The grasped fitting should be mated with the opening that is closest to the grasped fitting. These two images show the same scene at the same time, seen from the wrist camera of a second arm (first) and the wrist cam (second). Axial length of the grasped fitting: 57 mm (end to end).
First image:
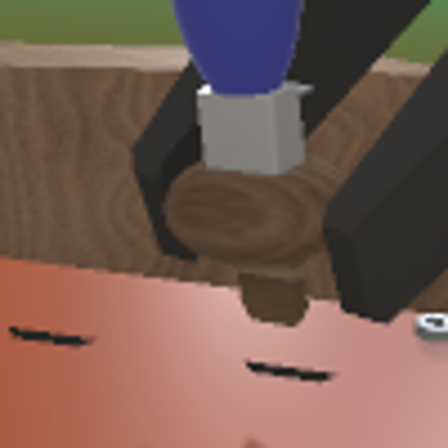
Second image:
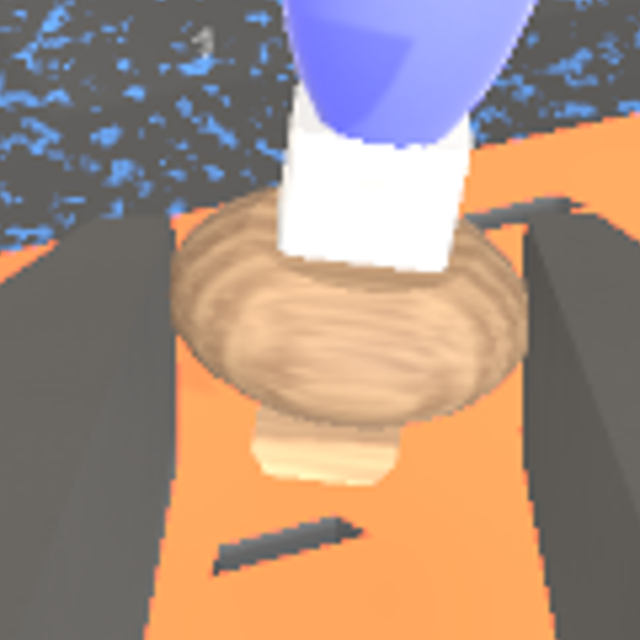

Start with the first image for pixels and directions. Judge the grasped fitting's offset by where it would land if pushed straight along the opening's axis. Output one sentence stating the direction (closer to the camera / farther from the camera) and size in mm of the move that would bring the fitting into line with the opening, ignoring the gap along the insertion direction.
Move it 1.2 mm closer to the camera.
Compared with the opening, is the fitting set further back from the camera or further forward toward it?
Further back
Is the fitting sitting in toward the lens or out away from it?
out
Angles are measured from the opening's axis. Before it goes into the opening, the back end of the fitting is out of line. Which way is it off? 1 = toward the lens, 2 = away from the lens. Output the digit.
2
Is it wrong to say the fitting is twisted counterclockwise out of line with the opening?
Yes
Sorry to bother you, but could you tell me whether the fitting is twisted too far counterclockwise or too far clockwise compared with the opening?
Clockwise
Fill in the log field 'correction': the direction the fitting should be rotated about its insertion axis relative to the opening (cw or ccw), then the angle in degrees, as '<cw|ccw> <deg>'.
ccw 21.2
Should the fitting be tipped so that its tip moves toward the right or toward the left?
Its tip should move toward the left.
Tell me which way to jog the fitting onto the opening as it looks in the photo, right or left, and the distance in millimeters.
Right, 2.2 millimeters
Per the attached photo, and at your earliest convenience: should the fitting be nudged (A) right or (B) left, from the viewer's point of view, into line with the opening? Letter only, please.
A
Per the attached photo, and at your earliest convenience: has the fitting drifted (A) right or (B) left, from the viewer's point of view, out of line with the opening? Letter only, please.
B
